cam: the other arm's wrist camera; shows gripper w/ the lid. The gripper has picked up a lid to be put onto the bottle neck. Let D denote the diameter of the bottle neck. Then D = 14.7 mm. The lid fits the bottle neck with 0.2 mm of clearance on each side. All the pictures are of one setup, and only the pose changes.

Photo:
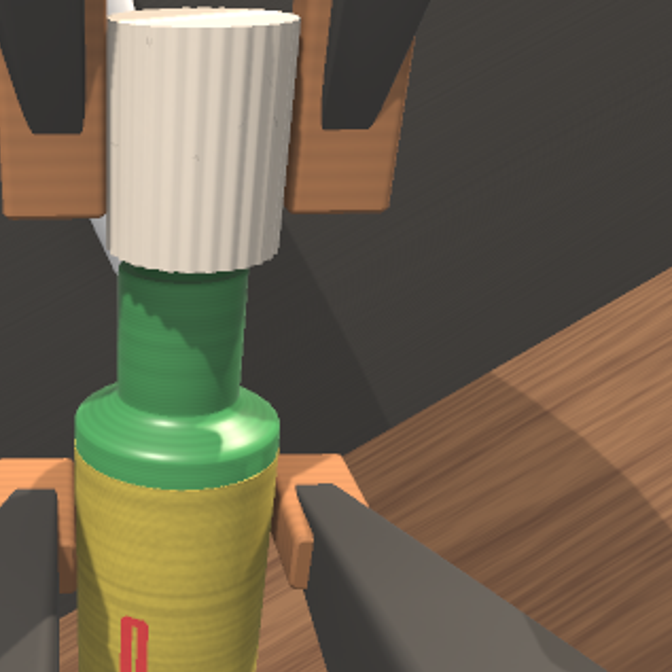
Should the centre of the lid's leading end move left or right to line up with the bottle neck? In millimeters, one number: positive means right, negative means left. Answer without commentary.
-0.8
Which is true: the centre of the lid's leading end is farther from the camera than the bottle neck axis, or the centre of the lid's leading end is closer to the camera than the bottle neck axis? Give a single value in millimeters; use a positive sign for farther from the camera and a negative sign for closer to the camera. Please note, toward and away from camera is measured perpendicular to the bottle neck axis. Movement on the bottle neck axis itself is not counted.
-1.5
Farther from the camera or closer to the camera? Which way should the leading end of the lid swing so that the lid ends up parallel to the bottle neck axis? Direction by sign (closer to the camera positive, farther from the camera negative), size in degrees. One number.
2
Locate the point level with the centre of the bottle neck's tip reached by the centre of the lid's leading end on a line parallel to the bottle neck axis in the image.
(190, 269)

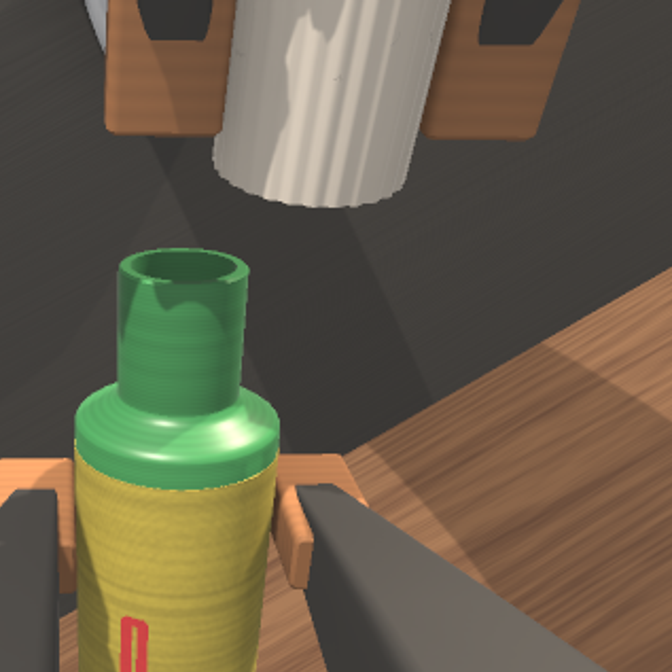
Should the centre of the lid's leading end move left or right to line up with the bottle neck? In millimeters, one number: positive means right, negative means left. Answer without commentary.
-12.2
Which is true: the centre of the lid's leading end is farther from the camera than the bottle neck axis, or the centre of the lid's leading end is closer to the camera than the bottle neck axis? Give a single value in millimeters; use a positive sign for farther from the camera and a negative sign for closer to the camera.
-6.3
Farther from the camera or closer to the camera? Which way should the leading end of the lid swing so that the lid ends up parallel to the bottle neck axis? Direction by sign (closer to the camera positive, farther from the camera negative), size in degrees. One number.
12
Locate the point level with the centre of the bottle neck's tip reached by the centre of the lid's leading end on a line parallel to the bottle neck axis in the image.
(295, 286)

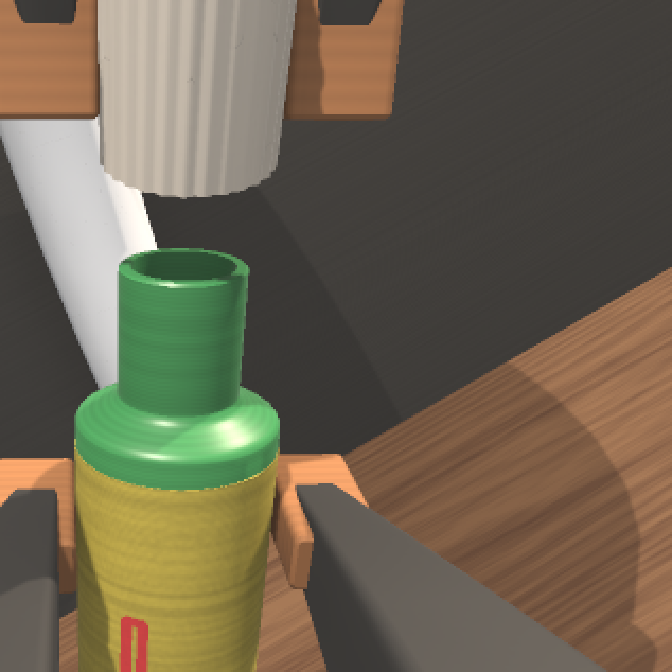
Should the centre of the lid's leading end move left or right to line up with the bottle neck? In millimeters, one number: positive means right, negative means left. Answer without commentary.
0.0
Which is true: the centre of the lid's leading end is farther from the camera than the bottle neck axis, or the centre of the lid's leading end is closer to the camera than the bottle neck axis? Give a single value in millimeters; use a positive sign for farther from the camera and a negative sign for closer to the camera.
0.0
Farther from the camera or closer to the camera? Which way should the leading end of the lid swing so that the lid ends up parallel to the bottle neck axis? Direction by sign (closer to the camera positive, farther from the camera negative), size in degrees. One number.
13
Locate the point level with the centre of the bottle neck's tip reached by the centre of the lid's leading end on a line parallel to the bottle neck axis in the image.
(183, 265)

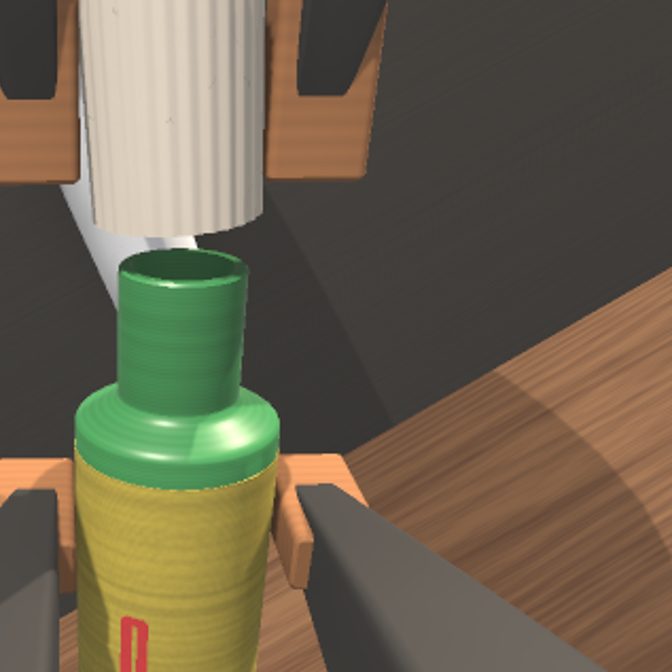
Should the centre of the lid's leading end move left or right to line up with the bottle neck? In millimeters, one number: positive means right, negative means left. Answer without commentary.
1.0
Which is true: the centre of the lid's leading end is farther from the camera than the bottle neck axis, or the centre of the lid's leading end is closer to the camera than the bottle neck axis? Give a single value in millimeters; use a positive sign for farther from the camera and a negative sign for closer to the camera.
1.8
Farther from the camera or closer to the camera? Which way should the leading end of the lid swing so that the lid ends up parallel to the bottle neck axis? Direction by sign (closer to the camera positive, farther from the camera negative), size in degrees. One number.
1
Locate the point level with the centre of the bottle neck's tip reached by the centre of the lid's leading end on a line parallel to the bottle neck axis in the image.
(175, 260)

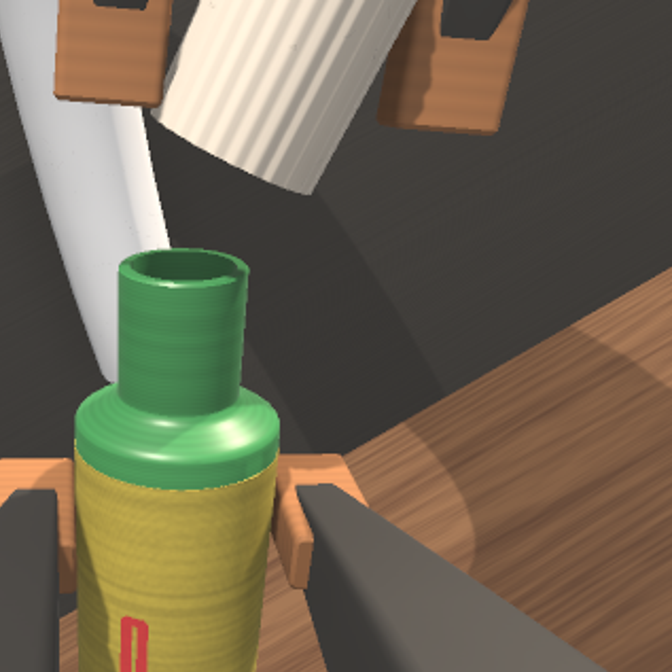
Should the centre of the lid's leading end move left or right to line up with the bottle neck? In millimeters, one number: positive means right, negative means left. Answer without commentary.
-4.5
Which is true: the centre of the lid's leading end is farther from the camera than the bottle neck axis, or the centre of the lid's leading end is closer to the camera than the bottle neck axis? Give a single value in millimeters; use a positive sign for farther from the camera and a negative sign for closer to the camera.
-0.9
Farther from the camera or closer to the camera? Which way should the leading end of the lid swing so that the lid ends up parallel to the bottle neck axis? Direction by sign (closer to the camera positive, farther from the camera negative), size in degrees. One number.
-3
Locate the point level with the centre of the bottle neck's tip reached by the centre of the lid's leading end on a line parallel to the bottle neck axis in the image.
(223, 268)

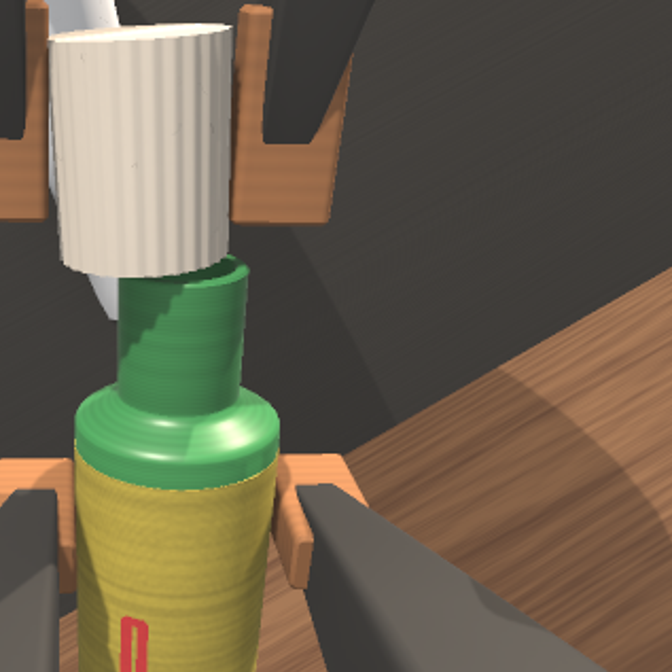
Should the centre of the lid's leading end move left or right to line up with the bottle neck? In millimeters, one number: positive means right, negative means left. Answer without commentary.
4.5
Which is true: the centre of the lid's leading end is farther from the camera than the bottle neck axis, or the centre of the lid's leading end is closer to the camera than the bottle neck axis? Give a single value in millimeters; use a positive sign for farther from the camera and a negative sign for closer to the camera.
0.5
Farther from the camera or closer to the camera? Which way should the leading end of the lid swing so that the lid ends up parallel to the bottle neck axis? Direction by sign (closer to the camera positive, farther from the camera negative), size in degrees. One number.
0
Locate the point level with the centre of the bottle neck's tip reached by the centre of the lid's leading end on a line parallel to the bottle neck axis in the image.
(143, 263)

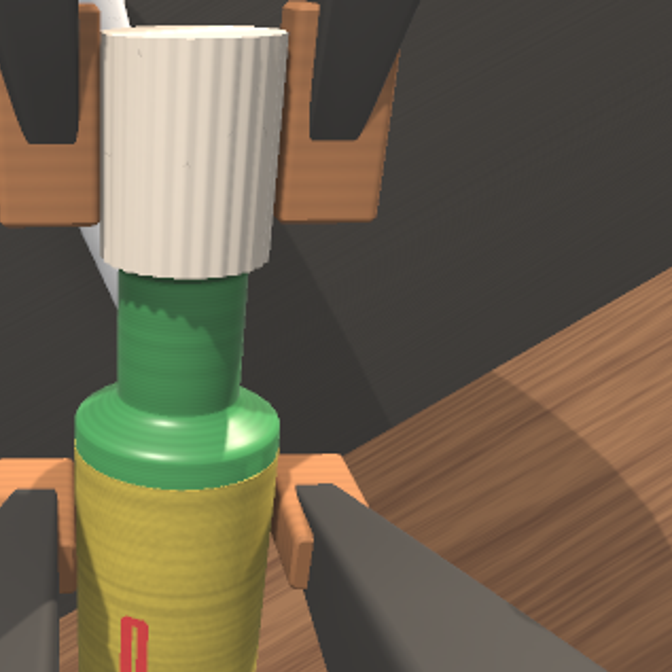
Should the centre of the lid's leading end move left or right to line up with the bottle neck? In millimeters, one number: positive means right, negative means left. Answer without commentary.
0.0
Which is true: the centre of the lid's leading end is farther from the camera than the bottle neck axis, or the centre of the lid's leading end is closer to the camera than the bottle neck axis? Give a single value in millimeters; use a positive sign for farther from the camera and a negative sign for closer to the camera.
0.0
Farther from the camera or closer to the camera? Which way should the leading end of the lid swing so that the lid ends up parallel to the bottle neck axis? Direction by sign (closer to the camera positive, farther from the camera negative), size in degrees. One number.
0
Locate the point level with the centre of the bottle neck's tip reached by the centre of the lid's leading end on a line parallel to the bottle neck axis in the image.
(183, 265)

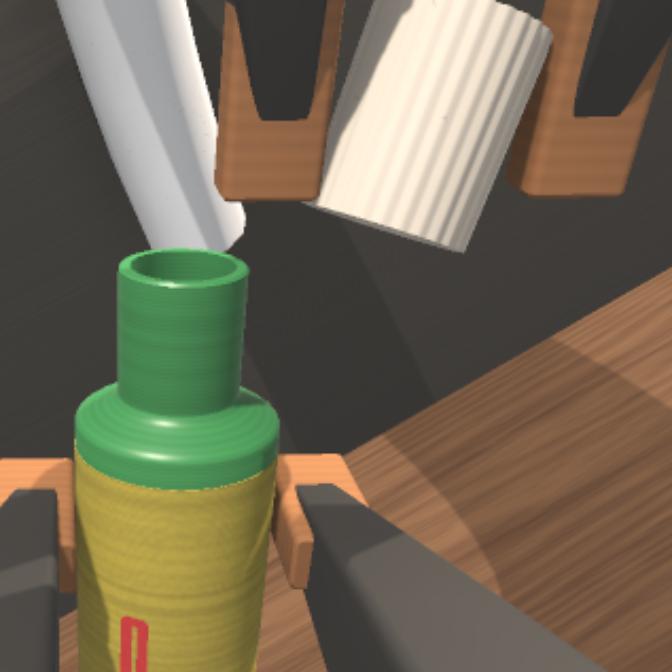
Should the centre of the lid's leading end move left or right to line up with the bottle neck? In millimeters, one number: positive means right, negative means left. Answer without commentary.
-21.6
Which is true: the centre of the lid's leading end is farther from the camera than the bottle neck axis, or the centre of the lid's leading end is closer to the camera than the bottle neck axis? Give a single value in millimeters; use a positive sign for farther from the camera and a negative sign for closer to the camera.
7.1
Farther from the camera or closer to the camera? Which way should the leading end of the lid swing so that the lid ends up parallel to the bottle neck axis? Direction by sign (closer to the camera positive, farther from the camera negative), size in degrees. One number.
-14
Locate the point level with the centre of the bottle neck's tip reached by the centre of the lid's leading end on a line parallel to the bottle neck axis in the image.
(377, 257)
